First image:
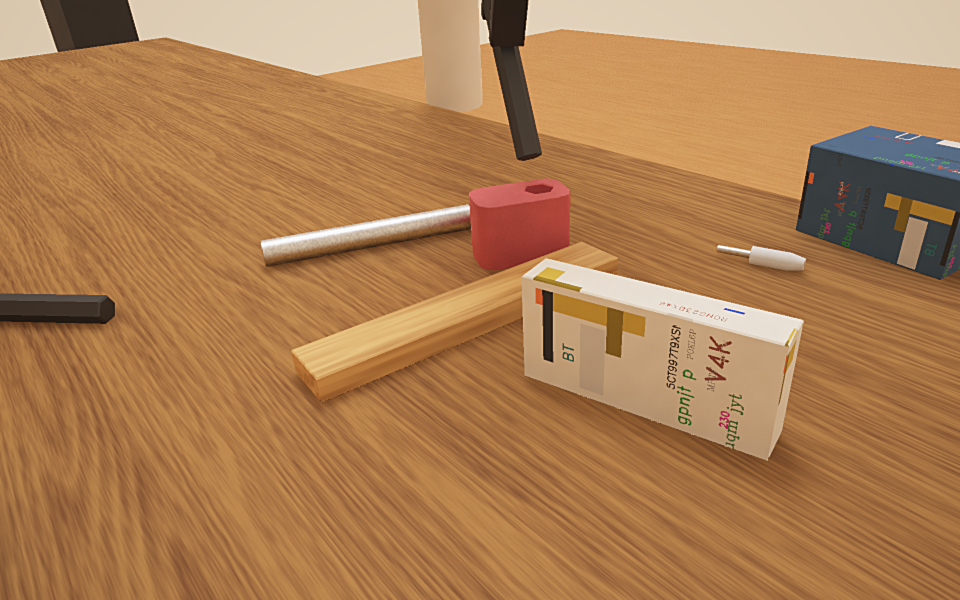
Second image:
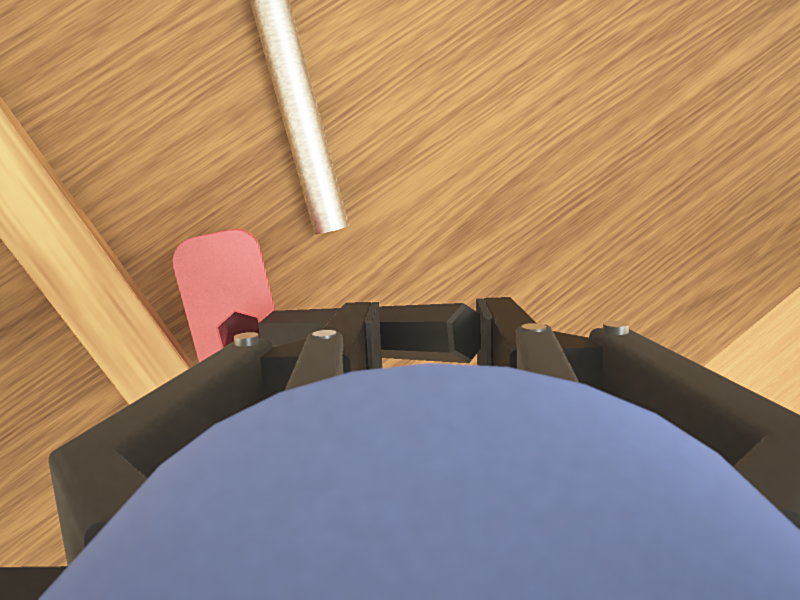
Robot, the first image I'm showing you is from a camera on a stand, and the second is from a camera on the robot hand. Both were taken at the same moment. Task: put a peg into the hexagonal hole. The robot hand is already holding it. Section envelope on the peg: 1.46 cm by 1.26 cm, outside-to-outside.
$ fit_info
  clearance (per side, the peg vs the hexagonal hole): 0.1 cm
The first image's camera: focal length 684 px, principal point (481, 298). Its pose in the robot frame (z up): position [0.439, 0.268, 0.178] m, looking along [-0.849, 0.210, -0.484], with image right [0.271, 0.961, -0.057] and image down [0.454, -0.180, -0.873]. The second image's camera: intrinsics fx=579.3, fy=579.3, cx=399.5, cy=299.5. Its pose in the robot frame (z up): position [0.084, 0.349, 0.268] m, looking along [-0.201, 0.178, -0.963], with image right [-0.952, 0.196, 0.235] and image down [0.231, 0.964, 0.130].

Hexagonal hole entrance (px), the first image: (538, 188)
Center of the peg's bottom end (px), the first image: (529, 157)
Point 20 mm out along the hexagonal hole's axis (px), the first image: (537, 152)
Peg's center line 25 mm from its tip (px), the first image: (520, 113)
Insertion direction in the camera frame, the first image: [0.06, 0.87, 0.48]
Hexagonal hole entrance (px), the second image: (240, 333)
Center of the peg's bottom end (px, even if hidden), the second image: (274, 331)
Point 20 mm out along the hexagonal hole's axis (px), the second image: (238, 344)
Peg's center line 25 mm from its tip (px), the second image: (313, 331)
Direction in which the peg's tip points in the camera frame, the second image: [-0.66, 0.03, 0.75]
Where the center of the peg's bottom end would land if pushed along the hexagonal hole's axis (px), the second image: (273, 324)
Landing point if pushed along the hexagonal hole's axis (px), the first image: (530, 181)
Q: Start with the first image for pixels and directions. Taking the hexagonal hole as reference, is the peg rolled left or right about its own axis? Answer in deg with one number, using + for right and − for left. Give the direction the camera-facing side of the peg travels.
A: -8.7
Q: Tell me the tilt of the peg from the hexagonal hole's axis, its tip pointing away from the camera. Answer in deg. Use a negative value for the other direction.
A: -27.4
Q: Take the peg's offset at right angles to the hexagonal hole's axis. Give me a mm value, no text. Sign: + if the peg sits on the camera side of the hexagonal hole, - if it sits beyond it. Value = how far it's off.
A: -12
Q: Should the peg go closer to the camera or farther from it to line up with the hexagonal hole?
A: Closer
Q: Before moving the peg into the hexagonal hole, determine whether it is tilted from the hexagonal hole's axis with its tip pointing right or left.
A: Right
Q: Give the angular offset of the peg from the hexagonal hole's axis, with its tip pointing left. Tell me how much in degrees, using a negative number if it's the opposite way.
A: -11.2
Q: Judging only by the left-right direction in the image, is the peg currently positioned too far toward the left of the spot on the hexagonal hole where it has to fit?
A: Yes
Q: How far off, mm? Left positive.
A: 4 mm
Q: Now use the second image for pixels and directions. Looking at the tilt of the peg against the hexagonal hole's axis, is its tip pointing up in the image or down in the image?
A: Down
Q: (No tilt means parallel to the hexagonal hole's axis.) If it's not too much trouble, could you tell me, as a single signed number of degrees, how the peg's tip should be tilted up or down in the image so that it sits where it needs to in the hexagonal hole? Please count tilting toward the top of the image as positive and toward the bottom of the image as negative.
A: +7.7°
